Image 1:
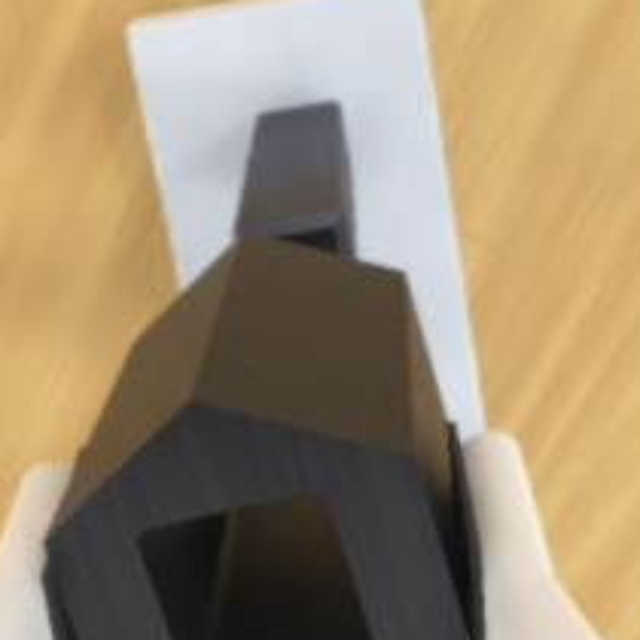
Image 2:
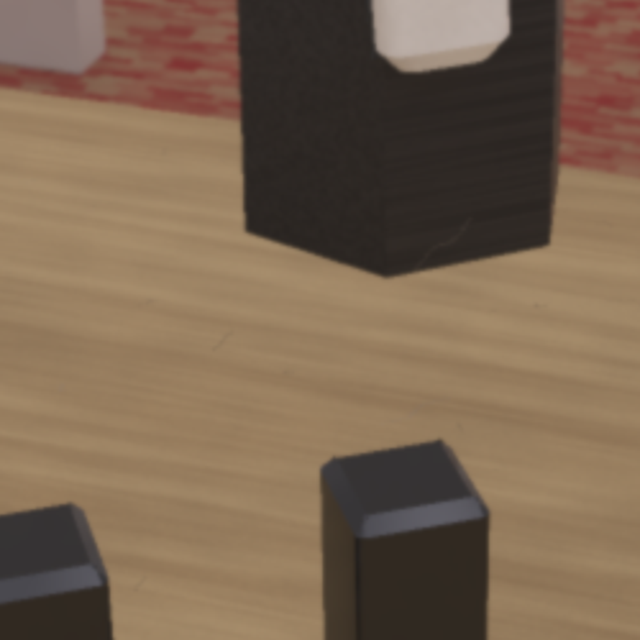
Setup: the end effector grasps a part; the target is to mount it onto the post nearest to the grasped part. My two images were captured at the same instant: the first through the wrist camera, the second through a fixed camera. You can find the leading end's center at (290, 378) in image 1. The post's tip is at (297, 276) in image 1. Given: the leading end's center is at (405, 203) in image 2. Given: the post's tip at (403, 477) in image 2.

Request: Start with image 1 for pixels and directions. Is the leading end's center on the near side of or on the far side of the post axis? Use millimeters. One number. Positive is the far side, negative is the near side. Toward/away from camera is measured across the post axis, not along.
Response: -0.2
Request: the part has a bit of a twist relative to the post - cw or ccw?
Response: ccw
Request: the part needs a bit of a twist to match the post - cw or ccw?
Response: cw
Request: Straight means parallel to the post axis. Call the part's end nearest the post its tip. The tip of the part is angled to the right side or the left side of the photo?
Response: It is angled to the right side.
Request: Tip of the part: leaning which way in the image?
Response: Right
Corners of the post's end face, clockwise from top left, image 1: (241, 238), (336, 223), (352, 312), (258, 327)
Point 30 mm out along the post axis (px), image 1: (290, 390)
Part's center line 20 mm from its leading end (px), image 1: (274, 483)
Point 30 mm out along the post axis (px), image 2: (403, 180)
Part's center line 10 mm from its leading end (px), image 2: (405, 94)
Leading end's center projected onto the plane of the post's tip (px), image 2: (405, 476)
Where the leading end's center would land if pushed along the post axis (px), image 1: (296, 274)
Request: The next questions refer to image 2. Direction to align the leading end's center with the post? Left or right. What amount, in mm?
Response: Left, 0.2 mm
